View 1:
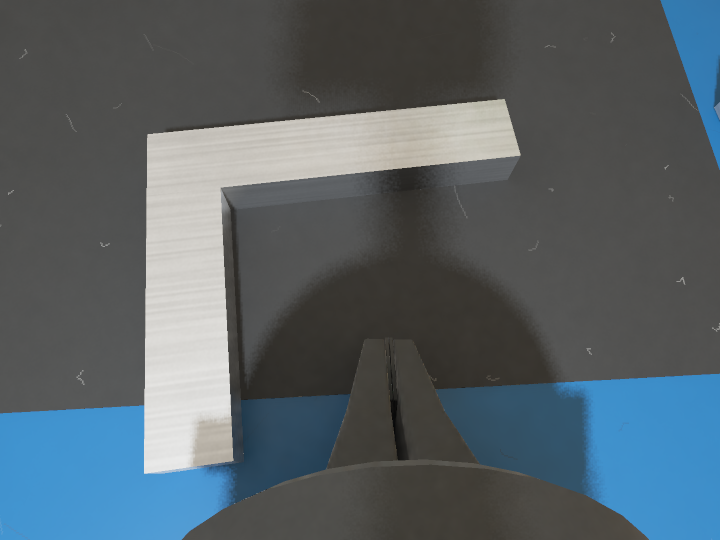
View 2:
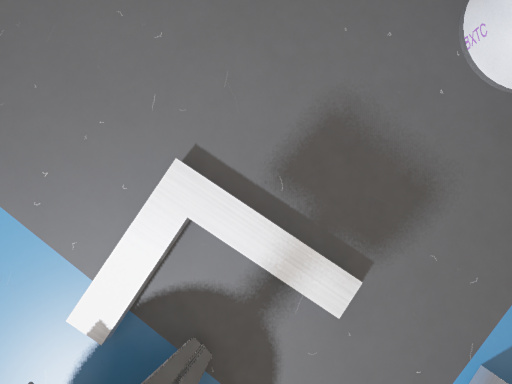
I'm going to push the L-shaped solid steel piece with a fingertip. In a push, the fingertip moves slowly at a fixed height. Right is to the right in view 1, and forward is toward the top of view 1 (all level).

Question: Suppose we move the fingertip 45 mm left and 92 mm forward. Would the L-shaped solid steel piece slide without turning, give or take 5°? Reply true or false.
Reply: false

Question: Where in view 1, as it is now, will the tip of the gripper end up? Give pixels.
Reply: (246, 77)

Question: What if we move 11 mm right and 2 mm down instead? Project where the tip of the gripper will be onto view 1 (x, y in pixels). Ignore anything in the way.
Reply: (425, 354)

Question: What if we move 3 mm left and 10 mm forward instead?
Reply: (377, 317)

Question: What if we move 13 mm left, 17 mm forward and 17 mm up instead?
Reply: (341, 273)

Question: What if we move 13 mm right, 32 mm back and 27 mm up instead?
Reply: (465, 480)
